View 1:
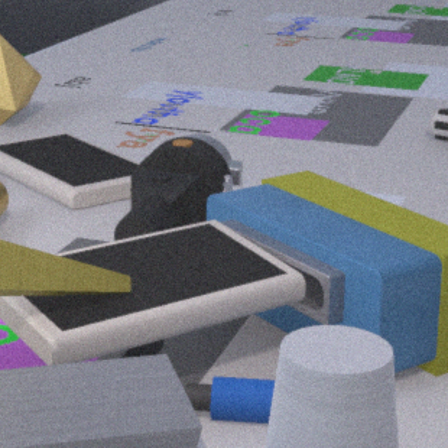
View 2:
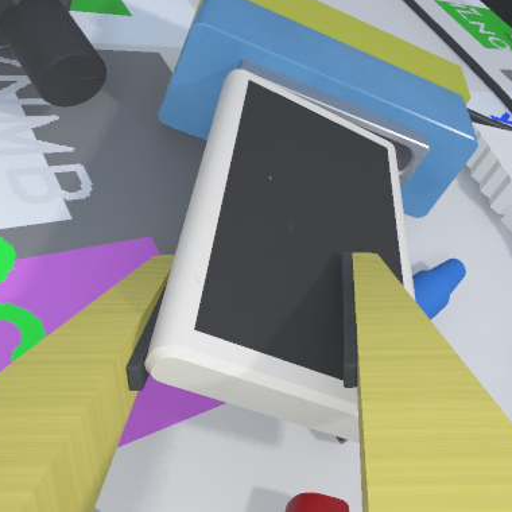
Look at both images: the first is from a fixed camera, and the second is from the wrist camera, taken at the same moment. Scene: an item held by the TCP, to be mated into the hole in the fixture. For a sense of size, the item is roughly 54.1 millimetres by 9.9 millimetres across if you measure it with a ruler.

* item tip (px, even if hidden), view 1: (257,257)
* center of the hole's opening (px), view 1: (268,271)
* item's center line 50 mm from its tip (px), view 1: (131,288)
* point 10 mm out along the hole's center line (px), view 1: (244,277)
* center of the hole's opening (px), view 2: (327,132)
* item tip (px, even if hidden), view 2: (312,118)
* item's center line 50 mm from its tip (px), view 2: (306,240)
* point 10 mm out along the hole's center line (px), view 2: (326,152)
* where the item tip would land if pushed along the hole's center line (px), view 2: (312,117)
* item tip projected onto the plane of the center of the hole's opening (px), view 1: (258,257)
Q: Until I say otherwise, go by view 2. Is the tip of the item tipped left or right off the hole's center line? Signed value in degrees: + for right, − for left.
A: 0
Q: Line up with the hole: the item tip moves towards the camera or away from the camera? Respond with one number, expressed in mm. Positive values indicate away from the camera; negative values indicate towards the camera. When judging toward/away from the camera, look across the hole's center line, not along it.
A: 5
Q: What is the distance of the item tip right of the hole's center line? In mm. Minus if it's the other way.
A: -4
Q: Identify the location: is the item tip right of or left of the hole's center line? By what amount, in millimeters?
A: left, 4 mm
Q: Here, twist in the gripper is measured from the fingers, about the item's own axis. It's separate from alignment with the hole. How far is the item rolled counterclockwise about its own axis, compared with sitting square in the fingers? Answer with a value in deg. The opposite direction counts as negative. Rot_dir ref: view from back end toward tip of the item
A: -31
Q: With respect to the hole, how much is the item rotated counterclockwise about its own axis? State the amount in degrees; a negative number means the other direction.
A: -5
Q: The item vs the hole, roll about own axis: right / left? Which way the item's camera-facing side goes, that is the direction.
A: right
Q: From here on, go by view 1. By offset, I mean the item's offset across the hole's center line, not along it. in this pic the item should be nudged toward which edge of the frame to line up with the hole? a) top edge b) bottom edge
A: b
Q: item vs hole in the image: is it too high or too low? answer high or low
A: high
